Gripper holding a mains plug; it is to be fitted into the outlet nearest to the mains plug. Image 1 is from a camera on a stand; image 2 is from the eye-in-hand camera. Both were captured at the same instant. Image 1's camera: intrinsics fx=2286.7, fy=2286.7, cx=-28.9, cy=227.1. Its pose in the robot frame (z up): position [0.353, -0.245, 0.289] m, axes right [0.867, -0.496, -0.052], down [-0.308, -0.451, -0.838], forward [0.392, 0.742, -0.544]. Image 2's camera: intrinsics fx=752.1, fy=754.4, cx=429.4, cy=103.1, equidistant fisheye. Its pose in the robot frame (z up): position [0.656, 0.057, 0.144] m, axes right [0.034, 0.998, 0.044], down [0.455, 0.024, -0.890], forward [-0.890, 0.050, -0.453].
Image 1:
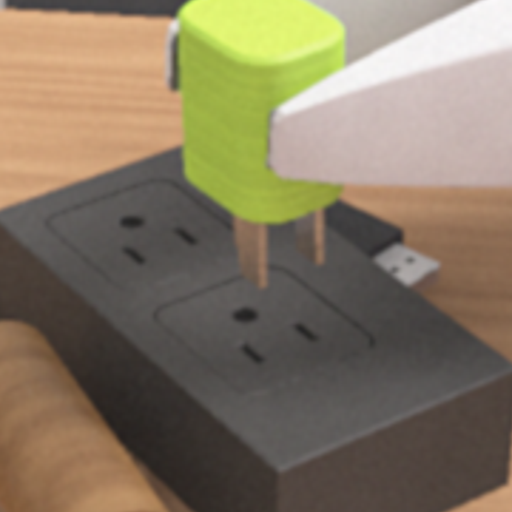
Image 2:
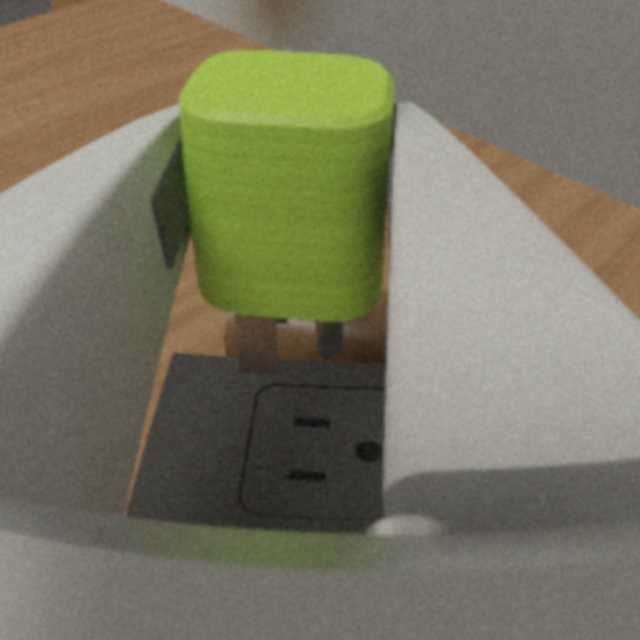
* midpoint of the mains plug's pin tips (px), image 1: (265, 257)
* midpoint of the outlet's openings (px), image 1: (262, 328)
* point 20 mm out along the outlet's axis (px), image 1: (264, 242)
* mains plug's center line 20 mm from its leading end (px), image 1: (263, 165)
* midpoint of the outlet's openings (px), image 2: (337, 448)
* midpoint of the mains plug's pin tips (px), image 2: (295, 348)
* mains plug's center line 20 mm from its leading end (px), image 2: (291, 256)
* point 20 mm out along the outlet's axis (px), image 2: (333, 378)
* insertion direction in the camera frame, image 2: [-0.04, 0.89, 0.45]
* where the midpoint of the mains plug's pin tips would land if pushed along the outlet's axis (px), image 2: (303, 427)
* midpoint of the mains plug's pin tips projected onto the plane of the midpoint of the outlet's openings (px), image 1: (263, 353)
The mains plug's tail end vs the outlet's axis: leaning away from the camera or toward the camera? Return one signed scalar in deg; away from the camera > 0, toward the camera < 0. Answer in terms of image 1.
0.9
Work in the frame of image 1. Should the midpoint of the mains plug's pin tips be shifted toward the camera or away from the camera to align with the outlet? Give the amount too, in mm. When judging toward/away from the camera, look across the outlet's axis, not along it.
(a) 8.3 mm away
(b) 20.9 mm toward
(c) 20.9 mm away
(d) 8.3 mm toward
a
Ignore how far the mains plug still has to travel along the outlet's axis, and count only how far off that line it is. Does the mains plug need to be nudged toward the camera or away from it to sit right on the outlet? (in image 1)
Away from it
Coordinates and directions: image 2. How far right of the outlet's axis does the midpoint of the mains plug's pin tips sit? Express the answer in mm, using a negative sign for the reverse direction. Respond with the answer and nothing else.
-6.1
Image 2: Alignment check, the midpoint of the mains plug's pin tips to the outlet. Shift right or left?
right
